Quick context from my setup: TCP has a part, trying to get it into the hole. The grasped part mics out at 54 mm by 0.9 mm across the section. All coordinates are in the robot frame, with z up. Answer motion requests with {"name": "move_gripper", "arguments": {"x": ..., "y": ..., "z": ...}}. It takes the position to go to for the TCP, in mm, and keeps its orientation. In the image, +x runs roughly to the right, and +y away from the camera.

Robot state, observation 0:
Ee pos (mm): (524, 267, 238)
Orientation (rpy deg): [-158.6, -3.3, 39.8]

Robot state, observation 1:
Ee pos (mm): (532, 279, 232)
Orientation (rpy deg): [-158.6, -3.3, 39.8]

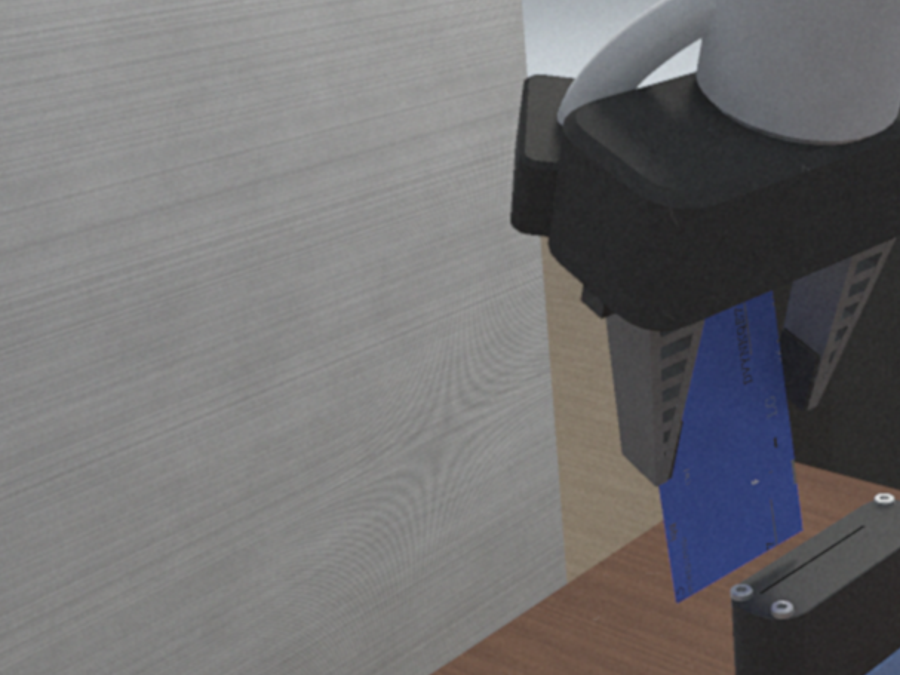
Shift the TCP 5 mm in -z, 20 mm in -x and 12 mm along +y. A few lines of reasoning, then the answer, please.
Now at (532, 279, 232)
Move by (-20, 12, -5)
x: 532 - 20 = 512
y: 279 + 12 = 291
z: 232 - 5 = 227
Answer: {"name": "move_gripper", "arguments": {"x": 512, "y": 291, "z": 227}}
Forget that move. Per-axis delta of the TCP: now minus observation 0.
(8, 12, -6)
